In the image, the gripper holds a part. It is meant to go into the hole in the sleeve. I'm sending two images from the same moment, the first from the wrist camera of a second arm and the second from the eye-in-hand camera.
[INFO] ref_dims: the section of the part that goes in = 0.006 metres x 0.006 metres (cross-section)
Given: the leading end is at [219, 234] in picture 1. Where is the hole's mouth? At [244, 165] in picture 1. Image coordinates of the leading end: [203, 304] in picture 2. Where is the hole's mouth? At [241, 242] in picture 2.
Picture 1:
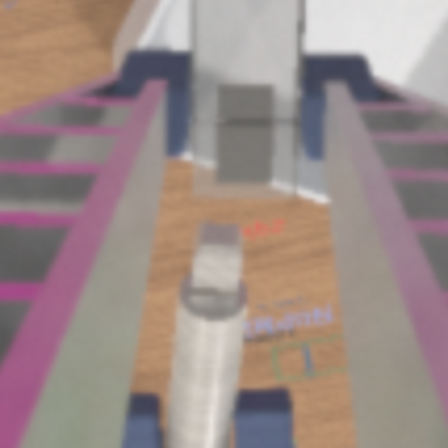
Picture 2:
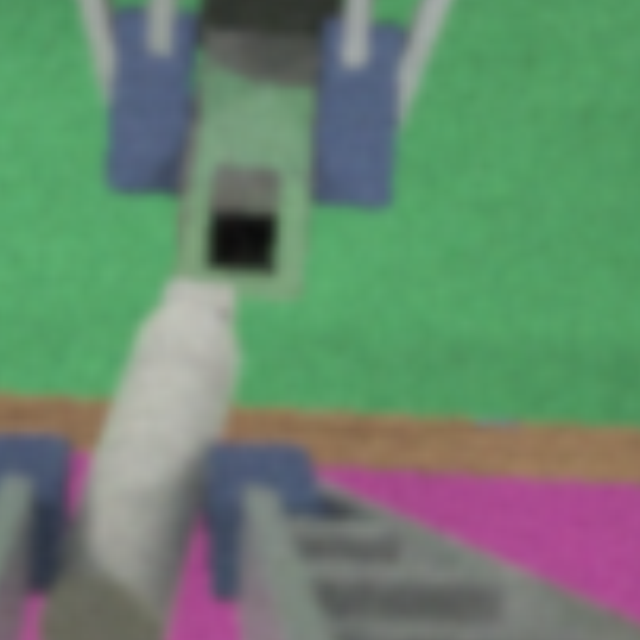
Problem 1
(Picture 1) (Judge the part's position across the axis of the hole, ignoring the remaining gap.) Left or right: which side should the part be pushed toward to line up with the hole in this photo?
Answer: right
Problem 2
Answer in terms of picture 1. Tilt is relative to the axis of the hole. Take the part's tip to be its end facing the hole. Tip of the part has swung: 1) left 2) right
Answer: 2
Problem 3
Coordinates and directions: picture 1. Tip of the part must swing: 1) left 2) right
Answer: 1
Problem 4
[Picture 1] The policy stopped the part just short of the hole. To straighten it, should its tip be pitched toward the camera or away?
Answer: Its tip should be pitched toward the camera.
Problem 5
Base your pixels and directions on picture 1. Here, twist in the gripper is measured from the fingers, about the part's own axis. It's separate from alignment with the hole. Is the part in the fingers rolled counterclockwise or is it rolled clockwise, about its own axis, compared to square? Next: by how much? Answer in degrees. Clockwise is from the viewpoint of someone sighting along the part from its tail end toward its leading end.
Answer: Unclear from this view: probably between 10° clockwise and 18° counterclockwise. I'd look again from closer, or from another side.
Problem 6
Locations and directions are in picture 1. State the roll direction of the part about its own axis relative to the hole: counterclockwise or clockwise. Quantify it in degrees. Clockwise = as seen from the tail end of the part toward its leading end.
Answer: Can't tell exactly from this view: probably between 23° clockwise and 5° counterclockwise. I'd look again from closer, or from another side.
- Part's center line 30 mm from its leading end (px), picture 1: [201, 407]
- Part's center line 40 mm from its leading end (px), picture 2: [124, 558]
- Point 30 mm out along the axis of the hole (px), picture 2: [222, 416]
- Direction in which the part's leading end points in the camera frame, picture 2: [0.17, -0.50, 0.85]
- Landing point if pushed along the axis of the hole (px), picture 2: [211, 244]
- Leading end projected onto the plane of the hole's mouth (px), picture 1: [220, 163]
